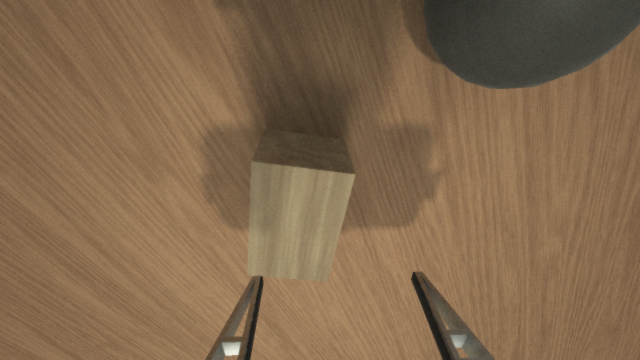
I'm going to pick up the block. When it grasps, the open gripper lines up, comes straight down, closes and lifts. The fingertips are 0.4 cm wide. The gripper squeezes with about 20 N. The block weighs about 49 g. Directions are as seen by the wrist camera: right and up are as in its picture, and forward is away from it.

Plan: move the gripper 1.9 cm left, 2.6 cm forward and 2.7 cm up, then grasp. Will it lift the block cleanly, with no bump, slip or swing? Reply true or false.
true

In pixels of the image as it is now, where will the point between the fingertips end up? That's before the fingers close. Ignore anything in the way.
[295, 202]
